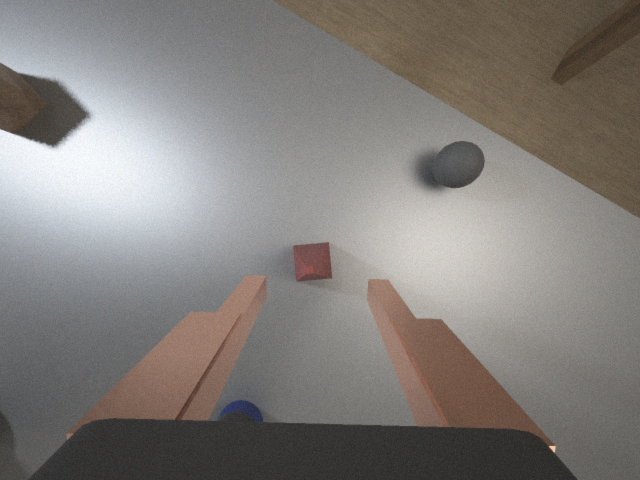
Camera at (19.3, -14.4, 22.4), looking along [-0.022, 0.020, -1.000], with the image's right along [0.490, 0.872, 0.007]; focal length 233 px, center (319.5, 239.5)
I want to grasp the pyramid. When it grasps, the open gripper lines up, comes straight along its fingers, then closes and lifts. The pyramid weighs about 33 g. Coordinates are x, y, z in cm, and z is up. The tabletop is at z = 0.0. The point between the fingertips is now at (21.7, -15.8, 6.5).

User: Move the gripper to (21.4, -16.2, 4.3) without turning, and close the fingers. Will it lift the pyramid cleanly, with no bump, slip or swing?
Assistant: Yes

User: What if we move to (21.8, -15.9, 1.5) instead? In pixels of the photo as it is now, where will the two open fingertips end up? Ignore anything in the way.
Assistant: (279, 277) and (355, 279)

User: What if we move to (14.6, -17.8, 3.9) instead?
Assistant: (209, 213) and (295, 216)

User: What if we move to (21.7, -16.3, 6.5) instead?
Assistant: (260, 289) and (361, 292)

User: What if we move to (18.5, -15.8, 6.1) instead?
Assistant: (245, 244) and (343, 247)

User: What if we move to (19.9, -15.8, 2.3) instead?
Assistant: (267, 260) and (347, 262)

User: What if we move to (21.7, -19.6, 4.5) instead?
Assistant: (229, 305) and (318, 308)

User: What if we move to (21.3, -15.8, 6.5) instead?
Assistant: (264, 281) and (364, 284)

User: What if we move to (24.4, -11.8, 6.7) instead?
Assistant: (338, 291) and (440, 294)
